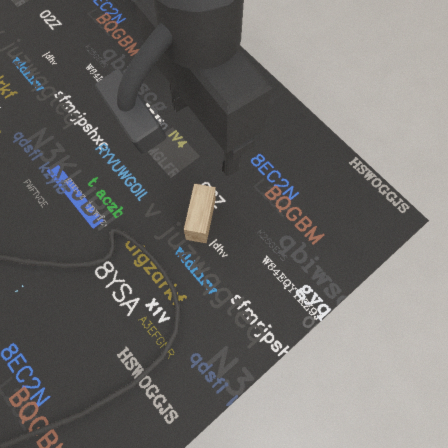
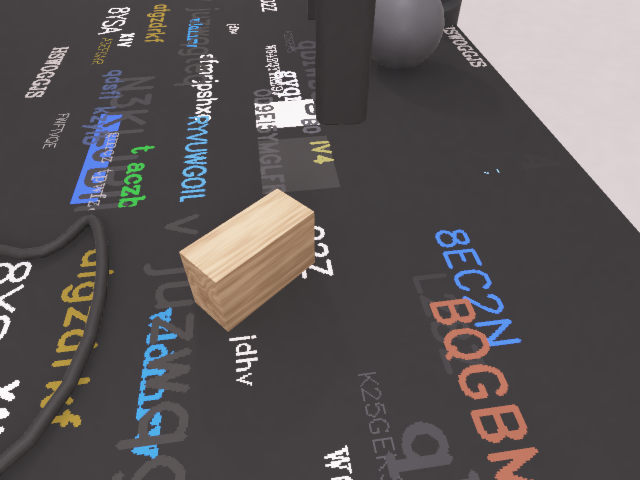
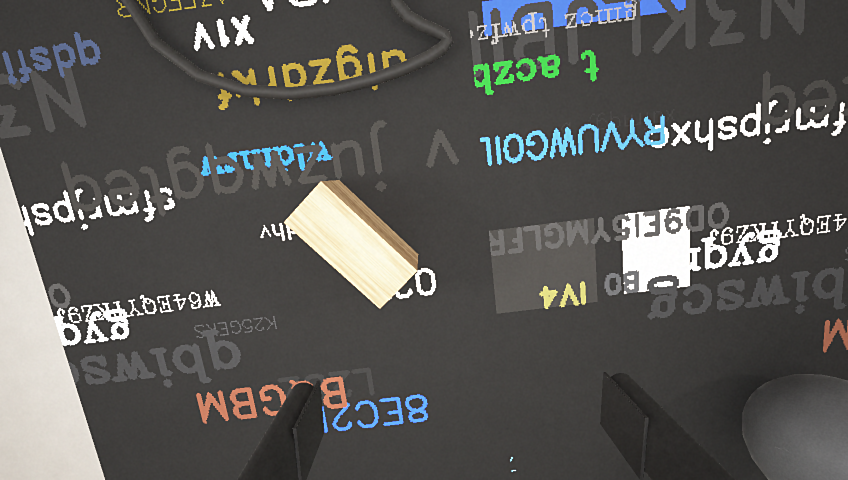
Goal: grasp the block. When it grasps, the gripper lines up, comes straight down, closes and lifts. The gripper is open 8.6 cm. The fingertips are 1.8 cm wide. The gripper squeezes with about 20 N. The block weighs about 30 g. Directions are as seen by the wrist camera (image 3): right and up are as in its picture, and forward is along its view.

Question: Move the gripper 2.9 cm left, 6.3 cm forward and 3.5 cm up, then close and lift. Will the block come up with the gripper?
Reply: Yes.
